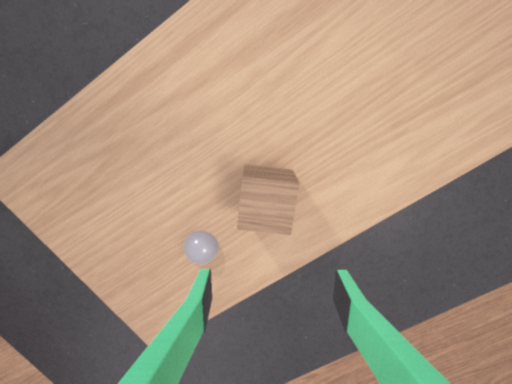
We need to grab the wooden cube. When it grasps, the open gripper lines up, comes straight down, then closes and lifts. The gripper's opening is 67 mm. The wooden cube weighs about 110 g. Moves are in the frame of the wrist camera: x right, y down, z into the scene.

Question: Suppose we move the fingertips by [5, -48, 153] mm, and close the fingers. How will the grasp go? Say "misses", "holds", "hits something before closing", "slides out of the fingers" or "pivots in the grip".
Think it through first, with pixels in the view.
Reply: Open fingertips: [237, 193] and [299, 194]
Their height above the table: 37 mm
Way in: clear.
The fingers overlap it by 20 mm from their tips.
Width at the pads: 59 mm
Once gripped, the pads press on it about 5° from head-on.
Weight: about 110 g
Center of mass: [266, 197], 7 mm horizontally from the middle of where it's gripped
The pads can hold that.
Answer: holds
